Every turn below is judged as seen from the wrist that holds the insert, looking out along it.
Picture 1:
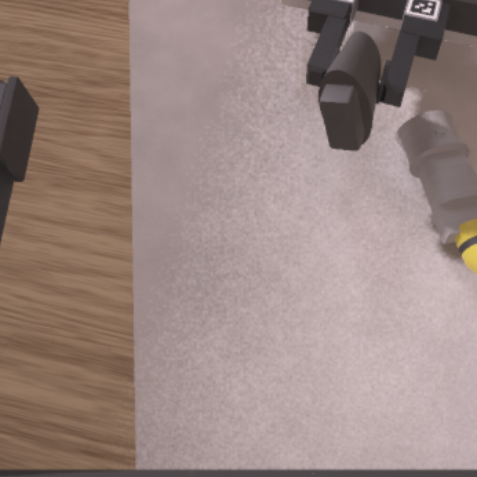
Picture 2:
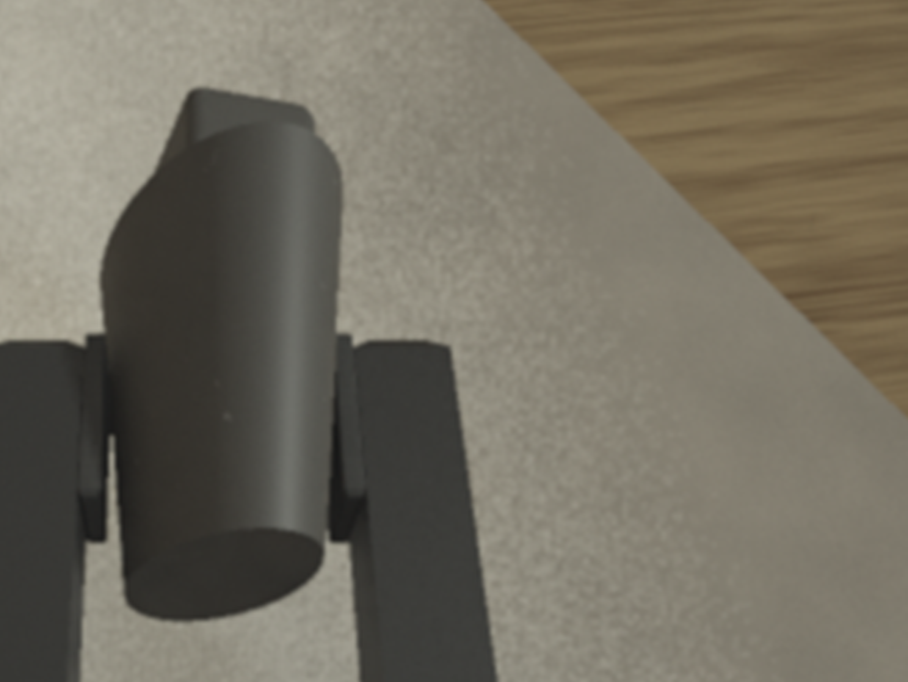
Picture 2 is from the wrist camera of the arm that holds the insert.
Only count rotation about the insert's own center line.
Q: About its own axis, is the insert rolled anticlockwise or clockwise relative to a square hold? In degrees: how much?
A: 15° clockwise
